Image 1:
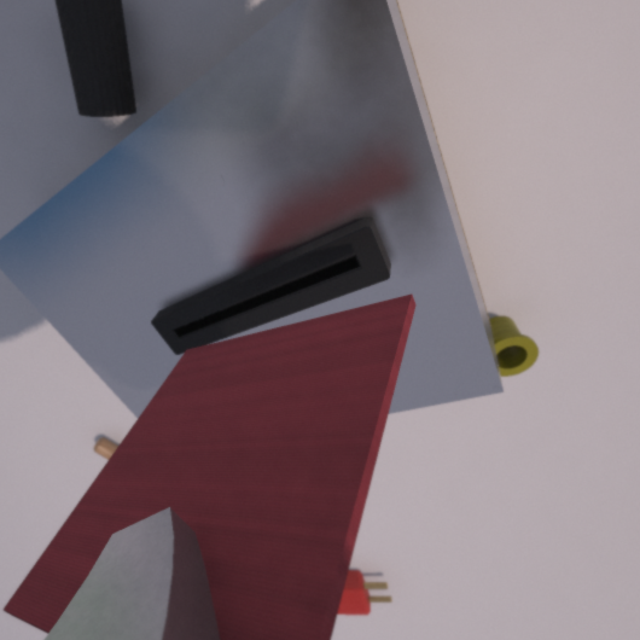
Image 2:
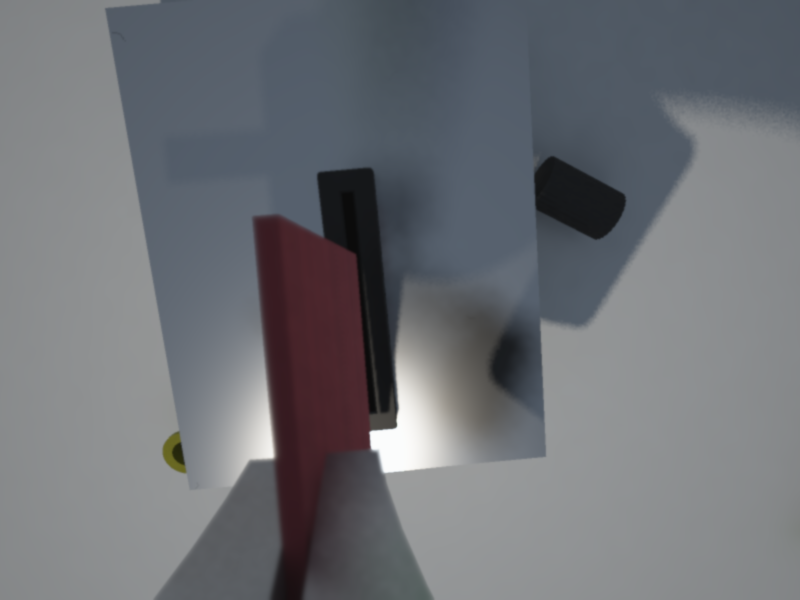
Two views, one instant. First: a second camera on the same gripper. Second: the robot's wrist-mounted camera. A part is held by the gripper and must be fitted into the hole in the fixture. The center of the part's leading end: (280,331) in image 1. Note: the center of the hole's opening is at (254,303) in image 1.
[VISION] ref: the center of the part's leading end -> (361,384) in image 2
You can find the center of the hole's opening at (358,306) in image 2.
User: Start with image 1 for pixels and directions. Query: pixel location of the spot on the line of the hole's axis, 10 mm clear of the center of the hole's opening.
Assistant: (244,322)
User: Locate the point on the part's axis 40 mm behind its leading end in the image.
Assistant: (206,469)
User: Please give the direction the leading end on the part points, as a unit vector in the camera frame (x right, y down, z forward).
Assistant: [0.39, -0.71, 0.58]
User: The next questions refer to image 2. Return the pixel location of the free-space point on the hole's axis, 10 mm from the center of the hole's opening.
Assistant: (356,314)
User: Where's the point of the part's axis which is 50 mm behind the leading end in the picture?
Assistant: (328,452)
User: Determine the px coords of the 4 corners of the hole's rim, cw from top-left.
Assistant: (341,192), (352,191), (375,412), (364,413)
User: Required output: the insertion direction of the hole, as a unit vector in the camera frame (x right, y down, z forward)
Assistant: [-0.02, -0.17, 0.98]
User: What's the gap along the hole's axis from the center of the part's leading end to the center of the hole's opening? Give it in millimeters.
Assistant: 22 mm
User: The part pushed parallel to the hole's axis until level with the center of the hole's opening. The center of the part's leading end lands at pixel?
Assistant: (365,357)
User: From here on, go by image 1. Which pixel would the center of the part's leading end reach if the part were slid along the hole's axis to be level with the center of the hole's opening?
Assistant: (298,284)
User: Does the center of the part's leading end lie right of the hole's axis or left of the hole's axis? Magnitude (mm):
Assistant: right, 9 mm
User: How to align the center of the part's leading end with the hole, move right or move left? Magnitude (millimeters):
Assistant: left, 9 mm
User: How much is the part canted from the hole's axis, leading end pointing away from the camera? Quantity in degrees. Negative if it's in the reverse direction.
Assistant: -7
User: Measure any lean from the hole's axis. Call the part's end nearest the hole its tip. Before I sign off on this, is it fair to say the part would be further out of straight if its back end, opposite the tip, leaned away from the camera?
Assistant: Yes
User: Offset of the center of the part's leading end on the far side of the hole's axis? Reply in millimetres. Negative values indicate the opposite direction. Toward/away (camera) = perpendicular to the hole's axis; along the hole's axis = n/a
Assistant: -11
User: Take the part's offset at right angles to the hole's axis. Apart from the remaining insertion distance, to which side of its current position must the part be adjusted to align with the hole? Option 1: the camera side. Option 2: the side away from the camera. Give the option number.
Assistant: 2
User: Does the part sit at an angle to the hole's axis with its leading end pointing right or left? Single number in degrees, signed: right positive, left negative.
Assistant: 4
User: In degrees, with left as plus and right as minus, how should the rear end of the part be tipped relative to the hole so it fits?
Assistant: -4°
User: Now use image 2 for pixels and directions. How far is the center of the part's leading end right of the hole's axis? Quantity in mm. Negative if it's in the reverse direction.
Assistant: 2
